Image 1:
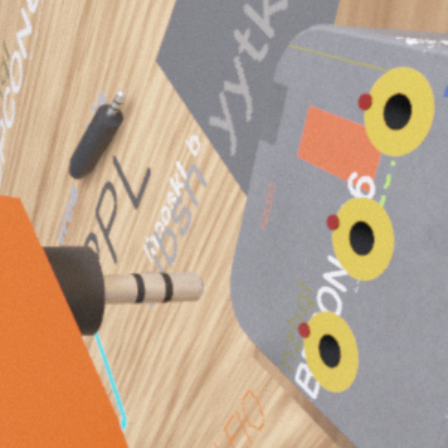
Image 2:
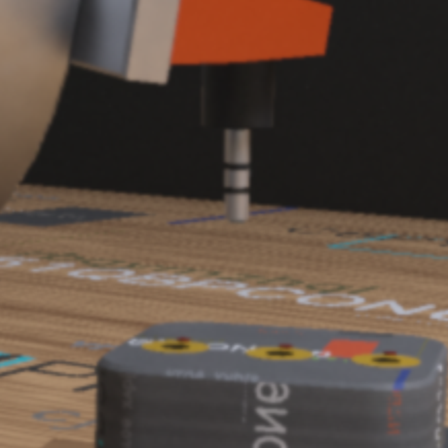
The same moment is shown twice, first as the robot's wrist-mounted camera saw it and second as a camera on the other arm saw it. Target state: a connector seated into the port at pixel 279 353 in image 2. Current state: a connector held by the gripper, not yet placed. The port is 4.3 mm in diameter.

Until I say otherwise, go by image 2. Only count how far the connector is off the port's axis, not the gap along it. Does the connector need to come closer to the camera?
Yes.

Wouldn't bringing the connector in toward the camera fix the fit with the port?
Yes

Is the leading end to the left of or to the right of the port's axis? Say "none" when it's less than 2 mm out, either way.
left
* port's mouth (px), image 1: [361, 238]
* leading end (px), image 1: [198, 286]
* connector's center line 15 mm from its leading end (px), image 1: [79, 290]
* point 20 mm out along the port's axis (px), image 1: [206, 236]
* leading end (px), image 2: [236, 222]
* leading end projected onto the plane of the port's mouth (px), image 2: [232, 348]
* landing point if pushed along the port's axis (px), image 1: [335, 286]
